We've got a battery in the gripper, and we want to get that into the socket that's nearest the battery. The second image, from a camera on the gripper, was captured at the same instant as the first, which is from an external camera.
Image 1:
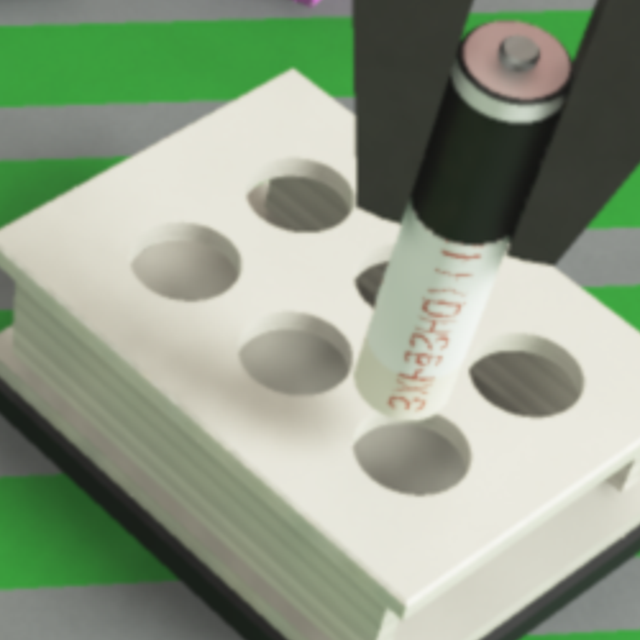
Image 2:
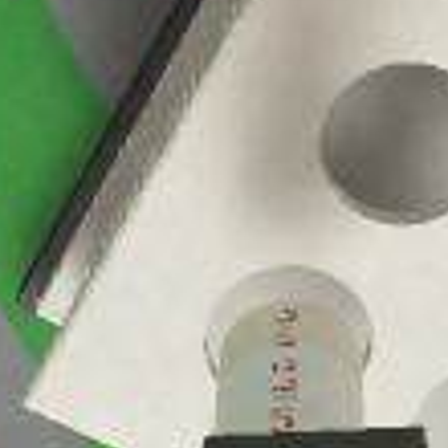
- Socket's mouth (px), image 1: (412, 450)
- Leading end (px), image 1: (401, 383)
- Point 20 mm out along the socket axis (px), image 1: (451, 316)
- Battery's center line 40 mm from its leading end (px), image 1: (504, 94)
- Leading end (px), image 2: (291, 359)
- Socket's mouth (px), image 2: (288, 342)
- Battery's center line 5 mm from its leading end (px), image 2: (289, 394)
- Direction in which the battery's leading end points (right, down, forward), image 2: [0.00, -0.32, 0.95]
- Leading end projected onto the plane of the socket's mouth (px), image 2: (285, 306)
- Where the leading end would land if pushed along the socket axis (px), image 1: (384, 443)

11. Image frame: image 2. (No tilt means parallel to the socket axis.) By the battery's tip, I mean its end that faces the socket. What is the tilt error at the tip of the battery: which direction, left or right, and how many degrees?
Right, 4°

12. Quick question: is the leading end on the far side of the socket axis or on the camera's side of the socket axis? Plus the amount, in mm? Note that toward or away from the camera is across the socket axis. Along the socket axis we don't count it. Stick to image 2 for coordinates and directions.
Camera's side, 3 mm

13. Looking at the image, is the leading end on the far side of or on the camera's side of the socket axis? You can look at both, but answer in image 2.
Camera's side

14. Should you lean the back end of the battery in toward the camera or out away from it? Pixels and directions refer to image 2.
toward

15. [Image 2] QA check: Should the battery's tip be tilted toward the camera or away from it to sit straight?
The tip should be tilted 3° away from the camera.
